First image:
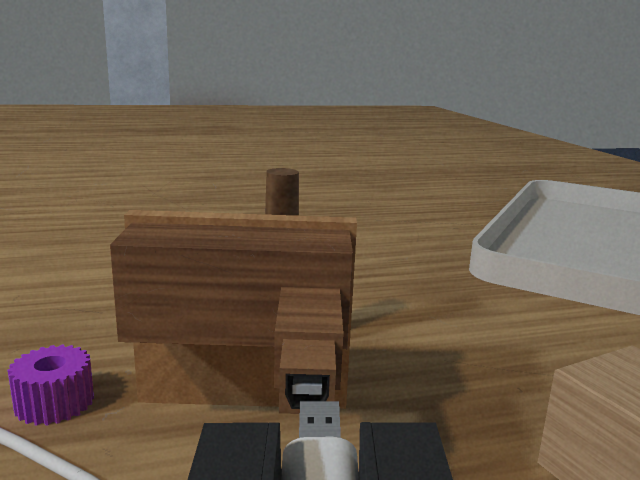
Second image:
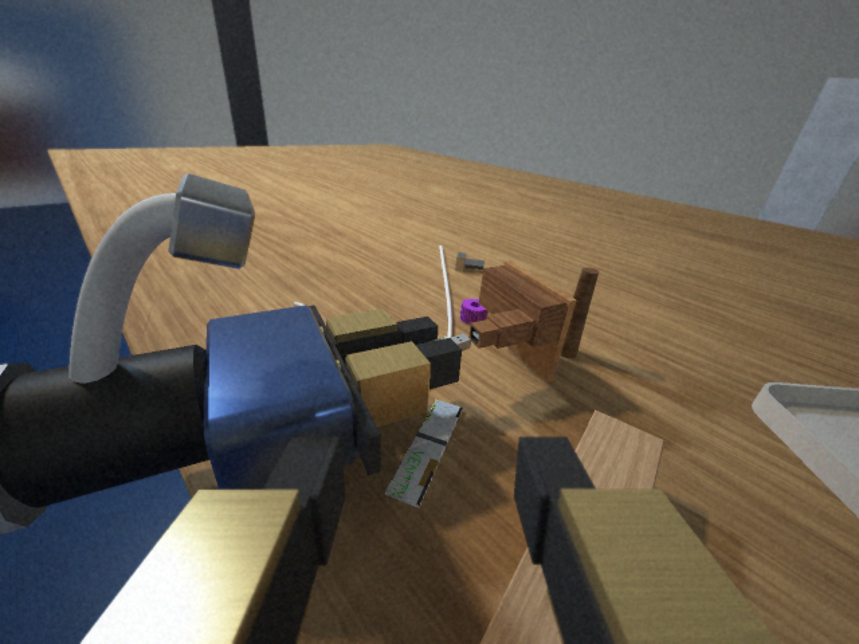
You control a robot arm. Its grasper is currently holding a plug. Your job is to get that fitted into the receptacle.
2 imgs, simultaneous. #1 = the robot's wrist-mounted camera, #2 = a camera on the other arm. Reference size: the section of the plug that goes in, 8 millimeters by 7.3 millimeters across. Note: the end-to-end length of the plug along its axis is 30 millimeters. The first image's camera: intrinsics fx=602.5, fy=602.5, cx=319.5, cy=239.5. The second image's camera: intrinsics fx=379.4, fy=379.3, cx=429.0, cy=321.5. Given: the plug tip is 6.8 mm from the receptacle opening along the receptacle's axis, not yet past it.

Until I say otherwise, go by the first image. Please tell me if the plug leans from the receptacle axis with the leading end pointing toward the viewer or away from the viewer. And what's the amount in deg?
Toward, 8°
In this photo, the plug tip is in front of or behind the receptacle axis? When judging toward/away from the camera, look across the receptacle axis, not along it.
Behind
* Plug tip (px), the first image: (319, 413)
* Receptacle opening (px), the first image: (307, 391)
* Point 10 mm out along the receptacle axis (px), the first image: (306, 419)
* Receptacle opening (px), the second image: (474, 335)
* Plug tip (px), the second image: (467, 341)
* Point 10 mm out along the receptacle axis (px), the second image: (460, 338)
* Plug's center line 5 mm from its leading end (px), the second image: (460, 343)
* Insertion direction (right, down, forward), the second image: [0.90, -0.17, 0.41]
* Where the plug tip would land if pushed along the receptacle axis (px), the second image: (476, 339)
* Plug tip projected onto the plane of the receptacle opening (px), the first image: (319, 395)
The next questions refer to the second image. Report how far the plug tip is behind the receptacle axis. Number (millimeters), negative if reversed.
-2
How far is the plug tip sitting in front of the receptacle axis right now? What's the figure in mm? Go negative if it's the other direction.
2
